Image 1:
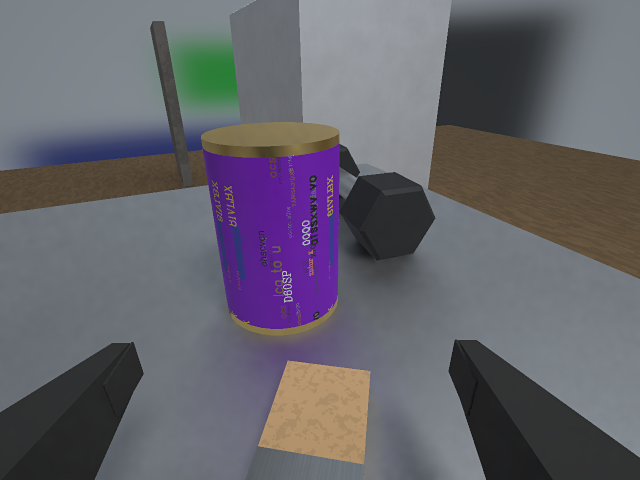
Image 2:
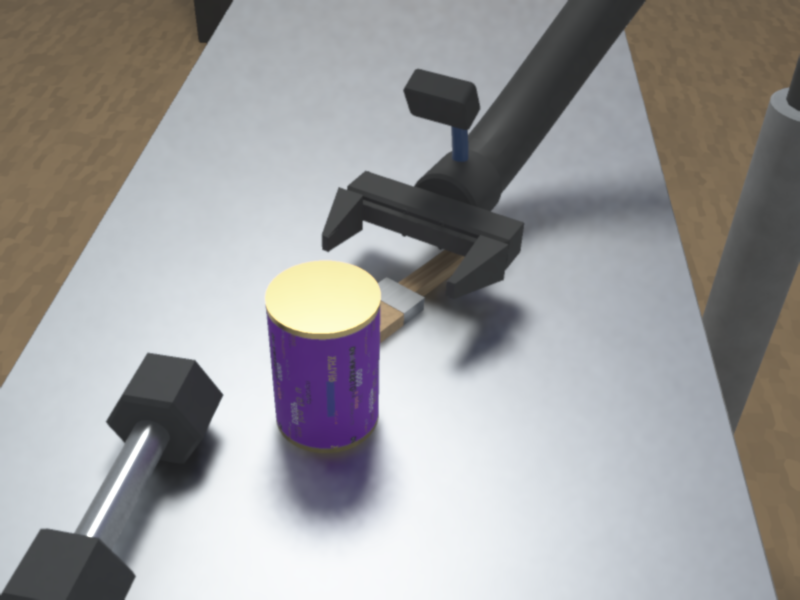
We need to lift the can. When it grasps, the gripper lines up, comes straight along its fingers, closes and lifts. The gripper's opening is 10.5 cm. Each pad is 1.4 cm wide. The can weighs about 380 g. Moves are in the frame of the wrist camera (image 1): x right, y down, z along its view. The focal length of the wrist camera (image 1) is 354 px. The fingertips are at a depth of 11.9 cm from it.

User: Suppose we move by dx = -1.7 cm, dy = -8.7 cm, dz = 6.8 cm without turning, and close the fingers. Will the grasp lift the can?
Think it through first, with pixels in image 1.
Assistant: Open fingertips: (172, 151) and (371, 149)
Their height above the table: 10.2 cm
Way in: clear.
The fingers overlap it by 2.7 cm from their tips.
Width at the pads: 7.0 cm
Once gripped, the pads press on it about 20° from head-on.
Weight: about 380 g
Center of mass: (278, 224)
The pads can hold that.
Answer: Yes

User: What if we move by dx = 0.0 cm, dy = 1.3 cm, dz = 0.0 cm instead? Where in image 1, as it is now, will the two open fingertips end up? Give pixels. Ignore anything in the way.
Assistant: (139, 396) and (451, 394)

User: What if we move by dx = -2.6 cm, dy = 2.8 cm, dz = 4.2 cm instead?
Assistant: (130, 387) and (360, 386)

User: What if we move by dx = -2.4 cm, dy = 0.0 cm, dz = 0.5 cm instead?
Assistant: (77, 353) and (376, 350)

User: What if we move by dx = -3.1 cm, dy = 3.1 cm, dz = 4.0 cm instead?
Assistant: (116, 396) and (349, 394)

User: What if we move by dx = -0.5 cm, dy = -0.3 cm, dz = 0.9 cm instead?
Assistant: (139, 340) and (428, 338)

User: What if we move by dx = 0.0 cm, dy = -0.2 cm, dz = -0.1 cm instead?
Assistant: (138, 351) and (451, 348)

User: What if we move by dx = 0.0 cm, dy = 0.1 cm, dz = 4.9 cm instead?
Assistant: (192, 325) and (412, 323)
